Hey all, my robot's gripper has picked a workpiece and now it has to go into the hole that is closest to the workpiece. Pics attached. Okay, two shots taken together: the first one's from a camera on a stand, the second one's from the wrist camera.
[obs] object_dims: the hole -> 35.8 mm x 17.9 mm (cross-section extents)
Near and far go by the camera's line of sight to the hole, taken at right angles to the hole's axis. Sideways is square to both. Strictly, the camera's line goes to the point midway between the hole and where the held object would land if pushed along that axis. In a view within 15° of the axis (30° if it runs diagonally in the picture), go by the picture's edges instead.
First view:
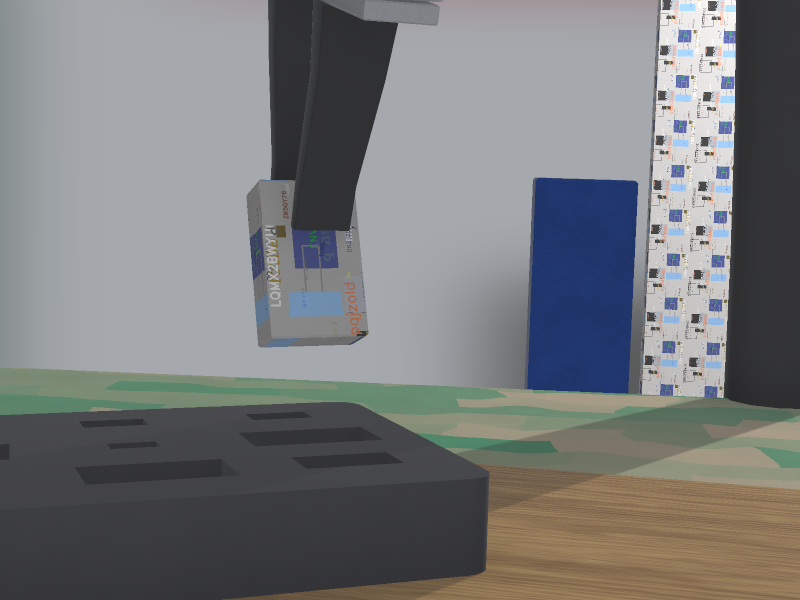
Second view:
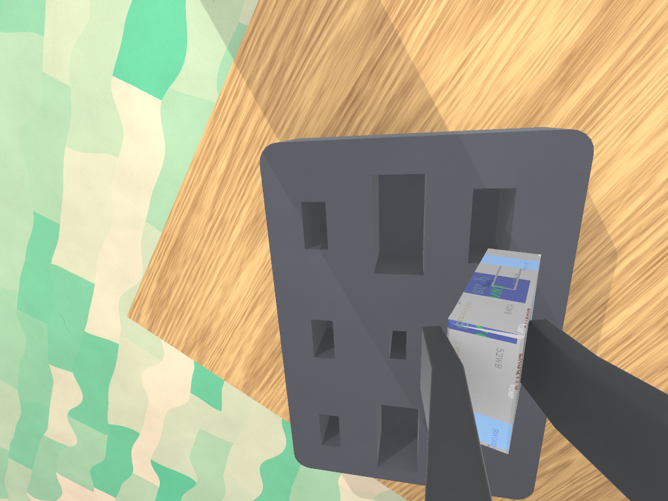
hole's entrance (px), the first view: (347, 460)
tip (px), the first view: (313, 341)
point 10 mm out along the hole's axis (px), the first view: (348, 432)
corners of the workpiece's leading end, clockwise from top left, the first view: (260, 347), (273, 338), (366, 336), (351, 344)
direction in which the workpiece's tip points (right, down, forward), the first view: [0.10, 0.97, -0.20]
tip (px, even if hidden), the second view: (508, 295)
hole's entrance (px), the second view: (491, 227)
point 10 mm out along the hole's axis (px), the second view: (495, 233)
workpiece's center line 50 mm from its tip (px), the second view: (482, 376)
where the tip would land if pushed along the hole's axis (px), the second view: (488, 254)
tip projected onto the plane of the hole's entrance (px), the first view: (310, 462)
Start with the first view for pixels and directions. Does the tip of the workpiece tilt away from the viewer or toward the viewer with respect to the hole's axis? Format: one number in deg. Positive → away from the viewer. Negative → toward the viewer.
-18
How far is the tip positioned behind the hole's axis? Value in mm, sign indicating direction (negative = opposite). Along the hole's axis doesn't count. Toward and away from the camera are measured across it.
-4.3
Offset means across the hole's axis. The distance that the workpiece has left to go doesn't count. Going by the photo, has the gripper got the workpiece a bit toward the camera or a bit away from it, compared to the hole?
A bit toward the camera, 4.3 mm.
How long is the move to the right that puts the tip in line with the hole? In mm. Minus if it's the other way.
12.8
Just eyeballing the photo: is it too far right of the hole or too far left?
It's too far left.
